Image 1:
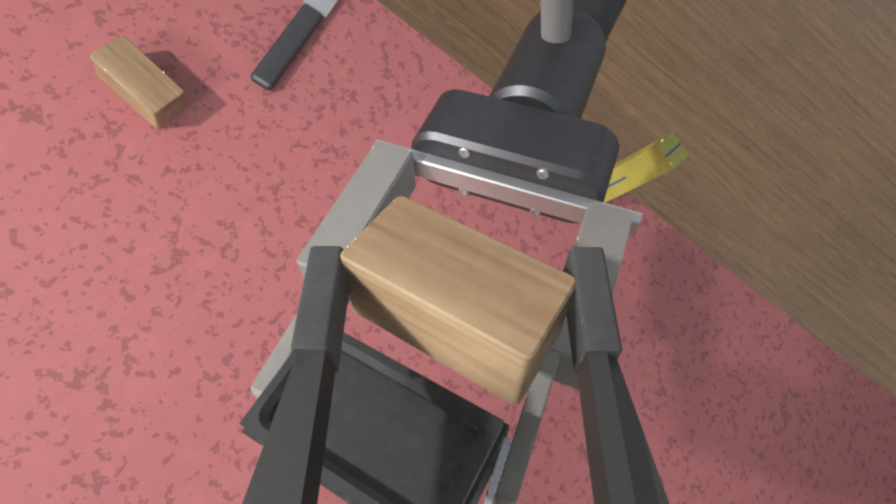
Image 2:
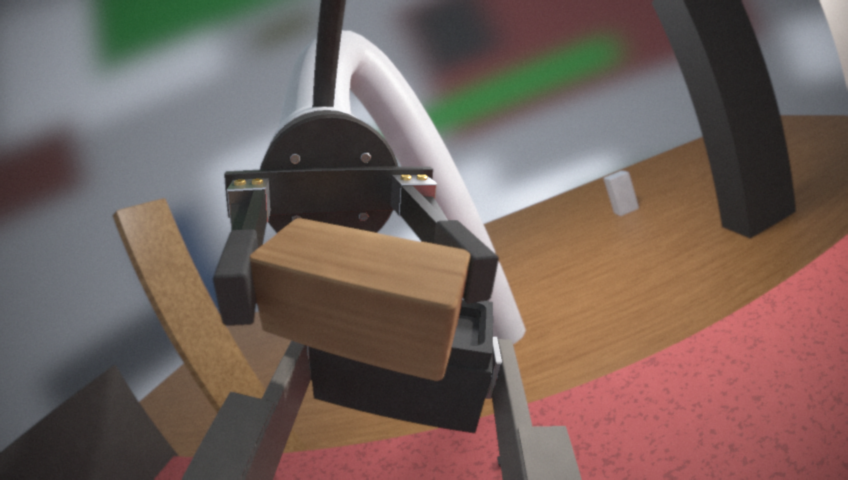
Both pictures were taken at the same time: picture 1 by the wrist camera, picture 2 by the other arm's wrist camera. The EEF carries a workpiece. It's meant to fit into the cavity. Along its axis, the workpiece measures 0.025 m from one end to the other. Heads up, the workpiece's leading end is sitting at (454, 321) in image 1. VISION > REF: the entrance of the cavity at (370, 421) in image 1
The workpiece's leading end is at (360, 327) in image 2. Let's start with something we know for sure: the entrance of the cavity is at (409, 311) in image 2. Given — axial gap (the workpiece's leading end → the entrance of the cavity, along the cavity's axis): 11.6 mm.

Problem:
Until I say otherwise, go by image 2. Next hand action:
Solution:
Swing the workpiece's tail end 8.2° away from the camera, pivoting on its leading end. Twist it 2.5° counterclockwise, as seen from its tail end. Move the workpiece 16 mm right and 31 mm away from the camera. Then guide it straight in.
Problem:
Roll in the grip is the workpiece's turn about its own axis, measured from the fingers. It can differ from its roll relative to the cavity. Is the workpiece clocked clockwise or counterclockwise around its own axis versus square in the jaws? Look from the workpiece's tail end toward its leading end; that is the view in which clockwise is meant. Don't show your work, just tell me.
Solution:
clockwise
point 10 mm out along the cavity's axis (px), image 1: (363, 412)
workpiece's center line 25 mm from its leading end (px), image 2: (360, 255)
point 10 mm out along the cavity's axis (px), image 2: (411, 288)
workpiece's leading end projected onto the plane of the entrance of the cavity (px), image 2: (360, 358)
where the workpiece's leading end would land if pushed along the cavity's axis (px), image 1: (455, 337)
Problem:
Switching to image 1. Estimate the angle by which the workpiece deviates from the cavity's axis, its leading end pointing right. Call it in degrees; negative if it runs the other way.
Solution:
-5.3
